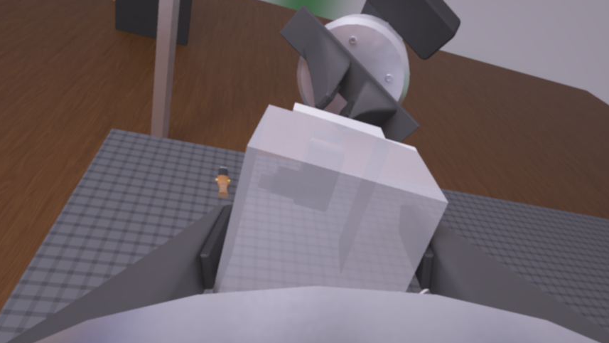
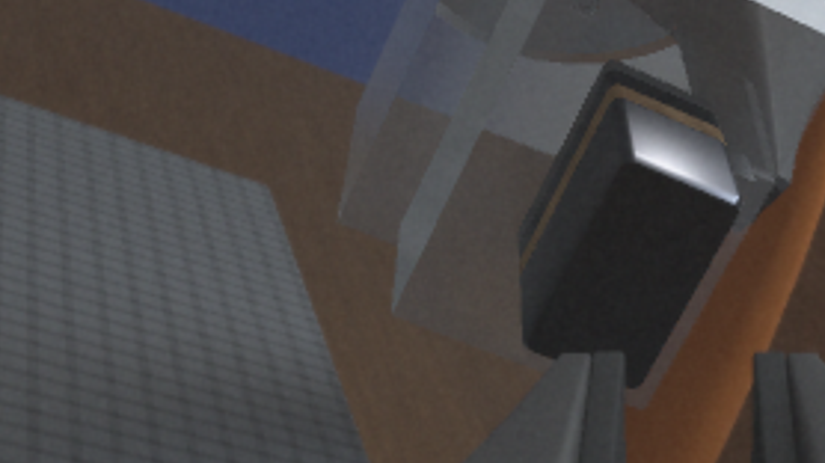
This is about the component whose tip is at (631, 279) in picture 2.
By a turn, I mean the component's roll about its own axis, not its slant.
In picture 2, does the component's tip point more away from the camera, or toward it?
toward
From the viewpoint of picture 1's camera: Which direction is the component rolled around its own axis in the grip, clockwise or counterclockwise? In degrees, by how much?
16° clockwise
